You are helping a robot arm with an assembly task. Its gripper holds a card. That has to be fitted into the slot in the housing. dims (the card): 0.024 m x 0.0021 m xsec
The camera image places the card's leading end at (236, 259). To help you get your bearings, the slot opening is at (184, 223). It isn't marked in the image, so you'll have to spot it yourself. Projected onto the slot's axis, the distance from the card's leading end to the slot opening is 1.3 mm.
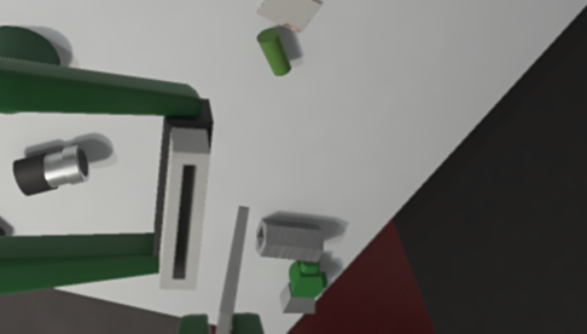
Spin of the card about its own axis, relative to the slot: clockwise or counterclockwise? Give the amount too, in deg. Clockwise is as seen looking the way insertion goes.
Clockwise, 1°
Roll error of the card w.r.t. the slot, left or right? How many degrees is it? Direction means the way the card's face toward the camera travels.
Right, 1°
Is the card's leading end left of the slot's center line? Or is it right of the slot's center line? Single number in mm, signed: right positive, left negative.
9.4
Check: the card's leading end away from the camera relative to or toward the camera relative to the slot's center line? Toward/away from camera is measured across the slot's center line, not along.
Away
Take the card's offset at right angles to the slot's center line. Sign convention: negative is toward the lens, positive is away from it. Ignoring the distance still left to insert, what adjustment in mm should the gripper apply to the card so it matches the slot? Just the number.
-8.8
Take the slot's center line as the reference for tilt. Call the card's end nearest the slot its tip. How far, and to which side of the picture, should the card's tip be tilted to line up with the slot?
12° to the left
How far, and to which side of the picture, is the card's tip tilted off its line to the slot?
12° to the right
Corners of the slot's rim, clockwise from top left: (183, 164), (197, 165), (185, 279), (172, 279)
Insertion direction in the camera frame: [-0.12, -0.21, 0.97]
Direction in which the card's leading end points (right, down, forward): [0.08, -0.27, 0.96]
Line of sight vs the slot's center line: 27°
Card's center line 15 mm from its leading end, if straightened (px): (244, 303)
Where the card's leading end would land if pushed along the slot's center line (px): (235, 255)
